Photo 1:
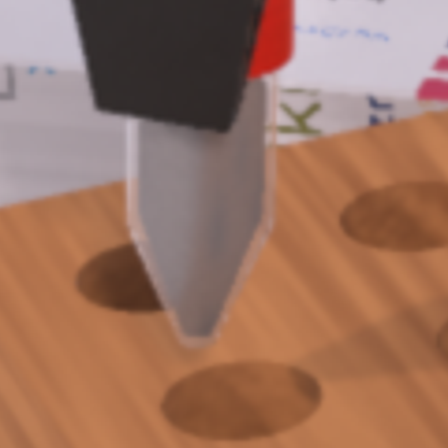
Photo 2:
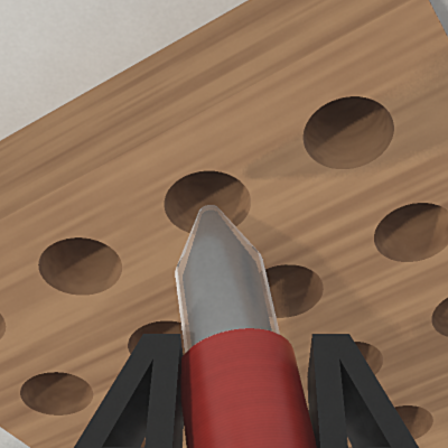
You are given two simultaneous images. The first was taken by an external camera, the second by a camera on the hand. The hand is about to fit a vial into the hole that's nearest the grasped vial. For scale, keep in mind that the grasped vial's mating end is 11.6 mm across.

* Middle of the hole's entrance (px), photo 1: (241, 400)
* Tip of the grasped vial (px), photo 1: (197, 340)
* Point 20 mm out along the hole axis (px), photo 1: (224, 178)
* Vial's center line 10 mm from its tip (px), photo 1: (200, 225)
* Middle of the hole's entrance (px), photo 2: (207, 204)
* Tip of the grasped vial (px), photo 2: (209, 211)
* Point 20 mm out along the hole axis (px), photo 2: (212, 308)
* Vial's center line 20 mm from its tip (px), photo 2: (230, 330)
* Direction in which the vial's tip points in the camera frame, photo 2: [-0.16, -0.67, 0.73]
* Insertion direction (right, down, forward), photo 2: [-0.07, -0.62, 0.78]
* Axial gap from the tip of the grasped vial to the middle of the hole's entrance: 5.2 mm
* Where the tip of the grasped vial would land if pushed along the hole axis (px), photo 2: (207, 187)
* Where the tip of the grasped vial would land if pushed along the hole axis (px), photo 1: (202, 397)
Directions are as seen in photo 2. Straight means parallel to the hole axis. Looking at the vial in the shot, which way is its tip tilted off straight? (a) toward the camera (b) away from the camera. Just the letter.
a
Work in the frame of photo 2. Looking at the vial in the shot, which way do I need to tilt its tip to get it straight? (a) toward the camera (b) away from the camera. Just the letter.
b
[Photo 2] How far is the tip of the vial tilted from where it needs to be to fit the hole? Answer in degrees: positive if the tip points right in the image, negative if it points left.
-5°
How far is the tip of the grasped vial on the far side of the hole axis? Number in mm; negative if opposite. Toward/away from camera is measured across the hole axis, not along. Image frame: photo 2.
-3.3
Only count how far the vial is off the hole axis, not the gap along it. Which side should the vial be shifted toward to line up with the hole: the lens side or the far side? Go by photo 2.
the far side
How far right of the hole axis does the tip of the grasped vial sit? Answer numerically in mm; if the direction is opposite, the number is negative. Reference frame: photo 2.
0.2
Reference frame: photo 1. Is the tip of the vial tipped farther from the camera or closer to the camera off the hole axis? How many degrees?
4 deg closer
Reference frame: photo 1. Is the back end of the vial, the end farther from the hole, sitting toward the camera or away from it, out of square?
Away from it
